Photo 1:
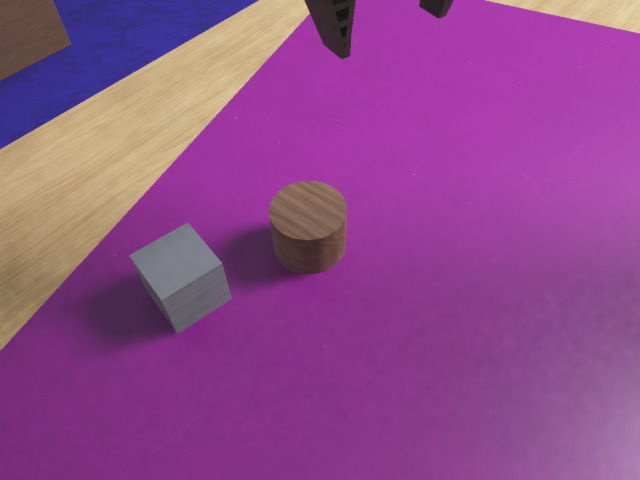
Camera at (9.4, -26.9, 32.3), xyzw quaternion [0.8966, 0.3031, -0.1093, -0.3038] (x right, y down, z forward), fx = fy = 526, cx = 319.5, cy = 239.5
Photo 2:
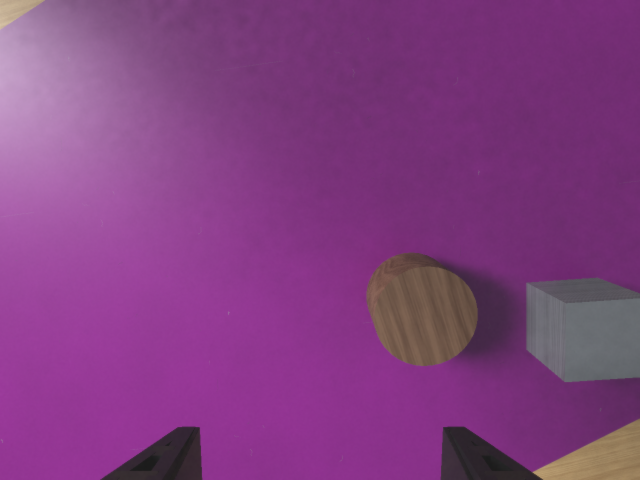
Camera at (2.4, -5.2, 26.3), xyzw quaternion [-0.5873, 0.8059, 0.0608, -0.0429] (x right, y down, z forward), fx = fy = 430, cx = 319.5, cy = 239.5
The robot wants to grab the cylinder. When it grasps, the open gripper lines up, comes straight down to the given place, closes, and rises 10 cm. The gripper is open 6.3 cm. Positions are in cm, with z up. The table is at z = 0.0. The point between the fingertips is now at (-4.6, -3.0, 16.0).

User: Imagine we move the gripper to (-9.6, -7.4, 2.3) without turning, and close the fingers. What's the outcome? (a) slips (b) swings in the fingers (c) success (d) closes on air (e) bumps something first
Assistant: a

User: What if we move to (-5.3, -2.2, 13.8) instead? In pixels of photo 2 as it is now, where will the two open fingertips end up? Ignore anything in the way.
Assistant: (206, 440) and (406, 440)

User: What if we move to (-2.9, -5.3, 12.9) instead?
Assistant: (276, 330) and (470, 330)

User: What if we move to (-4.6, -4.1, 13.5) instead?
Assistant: (254, 397) and (453, 397)

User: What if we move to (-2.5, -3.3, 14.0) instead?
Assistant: (204, 352) and (413, 352)

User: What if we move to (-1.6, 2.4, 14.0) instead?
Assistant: (19, 377) and (225, 377)

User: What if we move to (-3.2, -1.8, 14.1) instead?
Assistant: (167, 388) and (375, 388)
